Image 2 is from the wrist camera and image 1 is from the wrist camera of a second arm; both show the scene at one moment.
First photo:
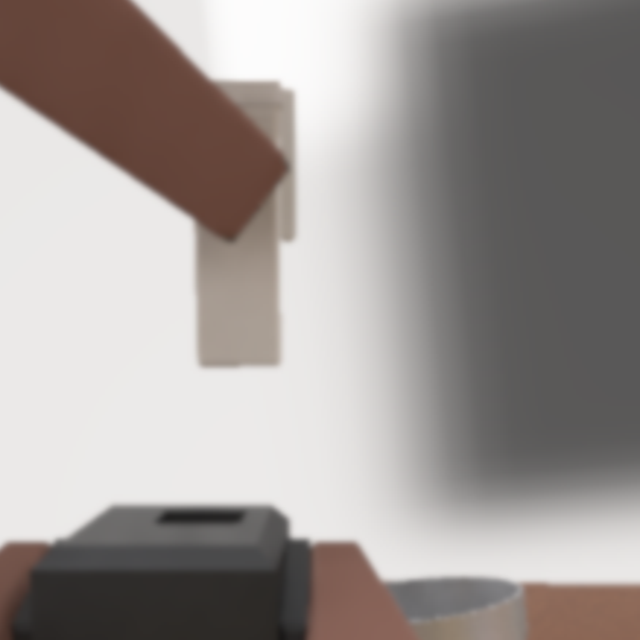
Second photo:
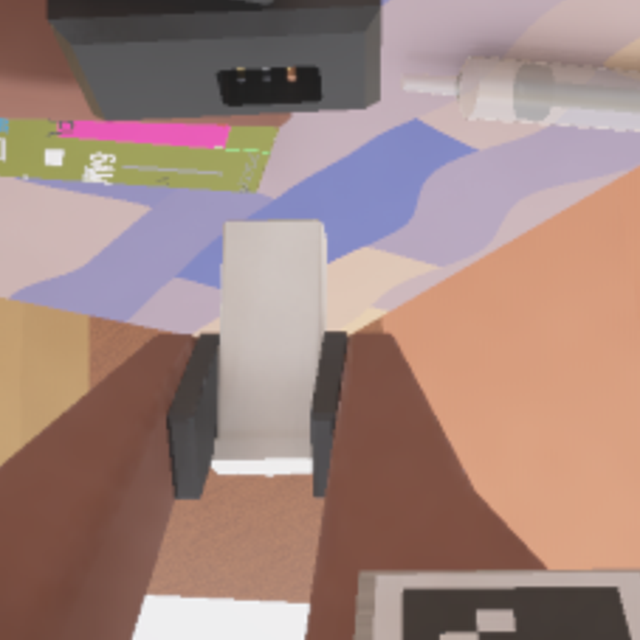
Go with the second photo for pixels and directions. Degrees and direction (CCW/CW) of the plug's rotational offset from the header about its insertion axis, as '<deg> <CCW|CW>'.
3 CCW
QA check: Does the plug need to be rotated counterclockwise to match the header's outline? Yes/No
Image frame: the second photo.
No
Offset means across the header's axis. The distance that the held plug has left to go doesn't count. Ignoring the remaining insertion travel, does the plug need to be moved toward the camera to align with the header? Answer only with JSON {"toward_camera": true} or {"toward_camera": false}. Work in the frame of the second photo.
{"toward_camera": true}
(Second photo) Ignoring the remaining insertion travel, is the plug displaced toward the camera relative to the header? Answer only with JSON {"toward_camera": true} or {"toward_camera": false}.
{"toward_camera": false}
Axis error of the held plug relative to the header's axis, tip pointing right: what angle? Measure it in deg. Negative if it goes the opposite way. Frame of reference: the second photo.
4
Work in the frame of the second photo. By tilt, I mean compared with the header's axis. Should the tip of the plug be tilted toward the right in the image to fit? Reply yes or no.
no
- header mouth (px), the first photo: [202, 516]
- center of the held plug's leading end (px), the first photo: [240, 363]
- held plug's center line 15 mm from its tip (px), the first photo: [237, 193]
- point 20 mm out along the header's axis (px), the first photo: [198, 298]
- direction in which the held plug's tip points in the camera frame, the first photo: [0.00, 0.97, 0.23]
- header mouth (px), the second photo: [270, 86]
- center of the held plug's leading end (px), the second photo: [276, 231]
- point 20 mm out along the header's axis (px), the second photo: [279, 274]
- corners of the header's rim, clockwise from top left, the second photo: [214, 70], [319, 65], [322, 102], [223, 106]
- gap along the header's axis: 14 mm
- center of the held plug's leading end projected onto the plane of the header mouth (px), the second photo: [270, 103]
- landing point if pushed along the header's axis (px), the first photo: [242, 516]
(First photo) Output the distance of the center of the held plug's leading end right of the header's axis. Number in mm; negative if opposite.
4
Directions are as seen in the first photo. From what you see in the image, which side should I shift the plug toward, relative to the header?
The left
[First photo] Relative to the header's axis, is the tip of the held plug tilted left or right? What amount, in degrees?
0°
